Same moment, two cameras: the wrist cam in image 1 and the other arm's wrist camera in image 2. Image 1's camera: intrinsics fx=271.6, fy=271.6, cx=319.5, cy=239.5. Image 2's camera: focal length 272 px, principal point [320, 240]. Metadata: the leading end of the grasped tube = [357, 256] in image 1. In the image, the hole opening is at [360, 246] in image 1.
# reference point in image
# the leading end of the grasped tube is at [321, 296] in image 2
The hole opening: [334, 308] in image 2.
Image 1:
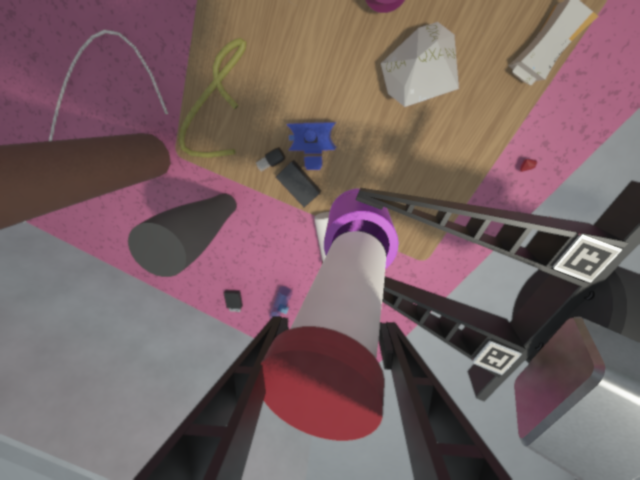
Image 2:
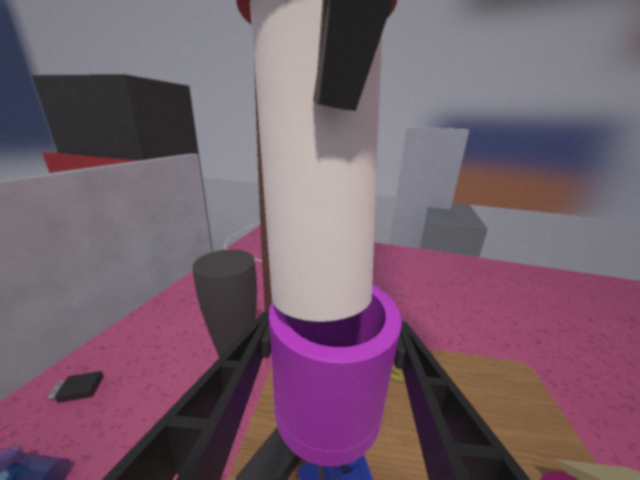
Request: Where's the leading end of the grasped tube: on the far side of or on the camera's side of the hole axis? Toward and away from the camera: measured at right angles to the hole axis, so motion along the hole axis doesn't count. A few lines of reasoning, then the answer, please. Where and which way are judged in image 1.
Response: Image 1: tip at [357, 256], hole at [360, 246]
Image 2: tip at [321, 296], hole at [334, 308]
Let g be the gap along the axis, d the offset away from image 1's camera, and s the offset to the right in image 1
s ≈ -1.7 mm
In image 1 it looks 4.6 mm out along the axis: 0.45 g + 0.89 d + 0.01 s = 4.6
In image 2 it looks 2.9 mm out along the axis: 0.78 g - 0.26 d - 0.57 s = 2.9
Solving: g = 3.6 mm, d = 3.4 mm
Answer: far side
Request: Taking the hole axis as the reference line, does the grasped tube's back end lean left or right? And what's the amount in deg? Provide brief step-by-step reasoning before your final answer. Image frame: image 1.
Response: Tip at [357, 256]
50 mm back along its center line: [336, 330]
If it were straight, that would be at [360, 331]
The difference has a component of 24.6 px left
At about 3.13 px/mm, that's 24.6 / 3.13 = 7.9 mm
Its back end leans asin(7.9 / 50) = 9° that way, so its tip points right
Answer: left, 9°
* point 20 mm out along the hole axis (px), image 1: [361, 267]
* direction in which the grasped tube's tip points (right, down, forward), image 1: [0.26, -0.43, 0.87]
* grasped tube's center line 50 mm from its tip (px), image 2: [318, 95]
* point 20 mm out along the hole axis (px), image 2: [339, 244]
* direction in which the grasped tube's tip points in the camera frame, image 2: [0.02, 0.96, 0.28]
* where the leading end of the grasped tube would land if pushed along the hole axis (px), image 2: [321, 306]
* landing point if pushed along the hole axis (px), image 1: [357, 252]
